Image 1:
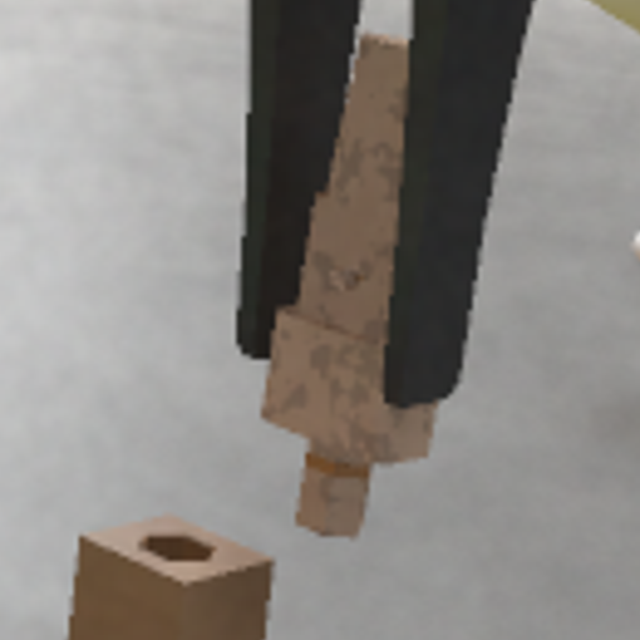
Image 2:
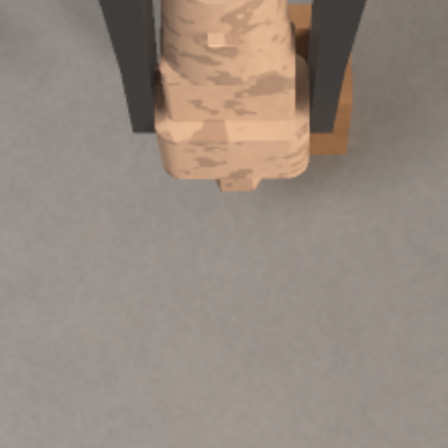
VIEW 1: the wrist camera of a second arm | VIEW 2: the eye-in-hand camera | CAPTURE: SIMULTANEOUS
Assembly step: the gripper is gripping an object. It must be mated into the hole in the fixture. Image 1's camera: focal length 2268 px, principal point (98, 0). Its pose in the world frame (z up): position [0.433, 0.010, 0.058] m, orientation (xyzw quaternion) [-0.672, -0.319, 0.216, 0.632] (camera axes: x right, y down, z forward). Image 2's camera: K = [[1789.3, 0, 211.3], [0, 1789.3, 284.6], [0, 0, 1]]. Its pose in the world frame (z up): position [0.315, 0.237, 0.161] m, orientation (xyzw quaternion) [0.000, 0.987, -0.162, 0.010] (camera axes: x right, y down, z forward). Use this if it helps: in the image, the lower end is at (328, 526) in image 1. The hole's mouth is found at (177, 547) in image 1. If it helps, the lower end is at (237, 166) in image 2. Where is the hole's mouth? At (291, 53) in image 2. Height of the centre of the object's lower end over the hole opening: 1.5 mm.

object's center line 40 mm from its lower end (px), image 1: (402, 83)
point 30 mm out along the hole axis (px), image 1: (218, 206)
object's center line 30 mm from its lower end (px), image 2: (227, 42)
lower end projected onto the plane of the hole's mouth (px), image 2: (237, 172)
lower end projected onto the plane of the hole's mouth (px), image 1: (326, 542)
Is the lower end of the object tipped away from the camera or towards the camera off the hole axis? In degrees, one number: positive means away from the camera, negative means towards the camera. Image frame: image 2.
1.7
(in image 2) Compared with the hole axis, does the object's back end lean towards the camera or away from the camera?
towards
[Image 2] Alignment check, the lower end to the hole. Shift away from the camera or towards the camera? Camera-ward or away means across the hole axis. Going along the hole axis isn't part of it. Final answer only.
away
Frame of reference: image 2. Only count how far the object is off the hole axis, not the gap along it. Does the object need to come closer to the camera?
No.
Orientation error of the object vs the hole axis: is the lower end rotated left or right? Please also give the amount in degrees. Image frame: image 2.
right, 1.3°
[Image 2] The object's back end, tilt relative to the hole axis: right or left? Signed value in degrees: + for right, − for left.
-1.3
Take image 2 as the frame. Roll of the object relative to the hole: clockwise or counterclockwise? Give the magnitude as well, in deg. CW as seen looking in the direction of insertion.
0.0°
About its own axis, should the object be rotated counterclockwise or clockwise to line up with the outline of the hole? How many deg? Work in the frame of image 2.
0.0°
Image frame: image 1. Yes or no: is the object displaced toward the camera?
No
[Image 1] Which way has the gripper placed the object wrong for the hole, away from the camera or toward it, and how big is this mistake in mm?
Away from the camera, 6.9 mm.
